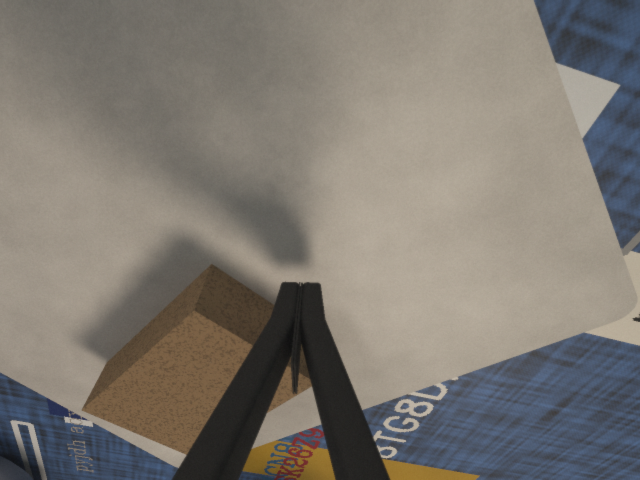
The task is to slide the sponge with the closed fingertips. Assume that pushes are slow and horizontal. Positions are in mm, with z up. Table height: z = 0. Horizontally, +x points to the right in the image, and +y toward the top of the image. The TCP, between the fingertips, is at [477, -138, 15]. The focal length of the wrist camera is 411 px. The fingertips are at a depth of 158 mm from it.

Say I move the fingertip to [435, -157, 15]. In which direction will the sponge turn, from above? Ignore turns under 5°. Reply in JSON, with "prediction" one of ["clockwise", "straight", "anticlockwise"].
{"prediction": "anticlockwise"}

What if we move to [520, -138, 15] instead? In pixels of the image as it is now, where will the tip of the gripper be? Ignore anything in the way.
[410, 300]

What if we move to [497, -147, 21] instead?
[352, 326]
